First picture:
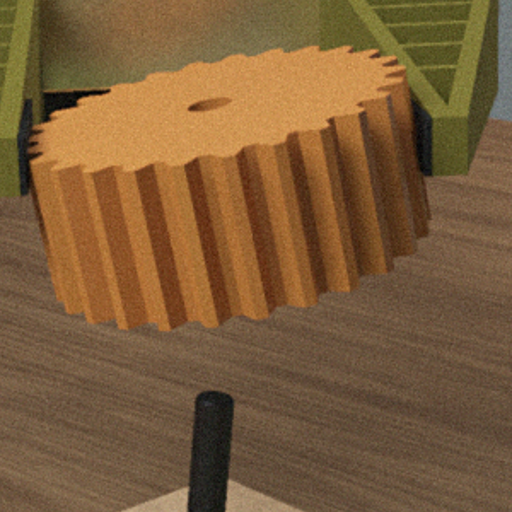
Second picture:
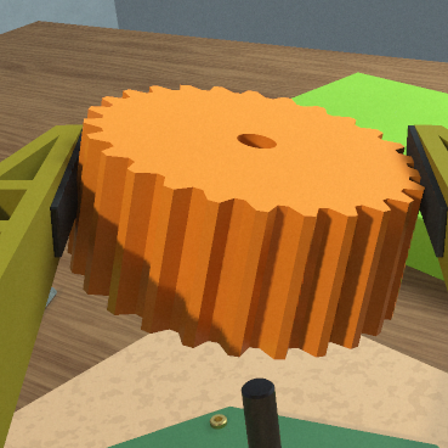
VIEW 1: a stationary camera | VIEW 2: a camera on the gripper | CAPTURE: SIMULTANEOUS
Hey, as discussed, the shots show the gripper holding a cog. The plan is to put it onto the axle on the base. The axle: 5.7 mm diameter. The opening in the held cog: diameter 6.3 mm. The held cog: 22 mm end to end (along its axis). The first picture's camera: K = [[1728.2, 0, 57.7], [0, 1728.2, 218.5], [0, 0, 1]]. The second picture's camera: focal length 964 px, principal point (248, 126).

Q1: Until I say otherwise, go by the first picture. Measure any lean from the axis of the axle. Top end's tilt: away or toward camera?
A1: toward
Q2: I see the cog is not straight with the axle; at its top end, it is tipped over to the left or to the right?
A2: It is tipped to the left.
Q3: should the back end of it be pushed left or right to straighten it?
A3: right
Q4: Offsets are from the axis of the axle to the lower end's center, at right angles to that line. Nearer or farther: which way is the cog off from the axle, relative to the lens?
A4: Nearer
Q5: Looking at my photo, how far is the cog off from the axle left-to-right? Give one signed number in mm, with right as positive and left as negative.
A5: +1.9 mm
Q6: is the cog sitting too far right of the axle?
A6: yes
